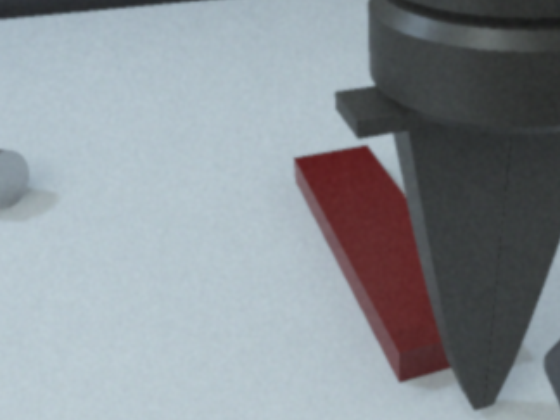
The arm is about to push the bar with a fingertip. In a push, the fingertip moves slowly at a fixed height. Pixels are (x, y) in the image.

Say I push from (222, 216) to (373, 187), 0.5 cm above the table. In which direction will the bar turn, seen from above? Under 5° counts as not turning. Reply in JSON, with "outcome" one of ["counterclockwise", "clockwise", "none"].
{"outcome": "clockwise"}
